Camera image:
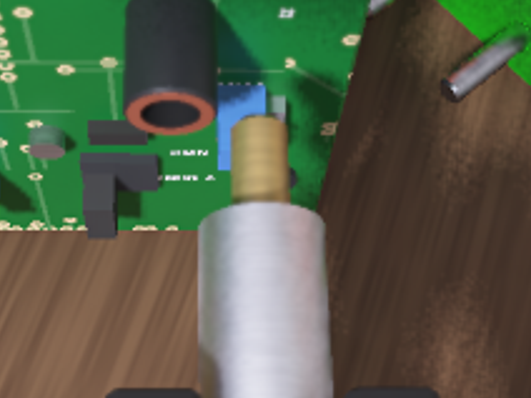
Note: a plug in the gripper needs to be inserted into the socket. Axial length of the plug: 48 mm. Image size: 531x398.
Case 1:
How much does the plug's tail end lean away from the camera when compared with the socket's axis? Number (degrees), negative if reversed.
0

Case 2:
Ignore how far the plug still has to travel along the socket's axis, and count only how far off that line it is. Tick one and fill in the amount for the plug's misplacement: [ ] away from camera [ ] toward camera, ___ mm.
Toward camera, 2.6 mm

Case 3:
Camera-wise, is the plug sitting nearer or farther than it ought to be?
nearer
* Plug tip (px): (258, 122)
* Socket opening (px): (170, 114)
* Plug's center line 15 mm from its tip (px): (262, 268)
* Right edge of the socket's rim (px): (201, 114)
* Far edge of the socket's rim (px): (171, 128)
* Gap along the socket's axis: 0.24 cm
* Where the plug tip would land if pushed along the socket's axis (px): (257, 100)
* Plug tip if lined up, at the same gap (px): (170, 136)
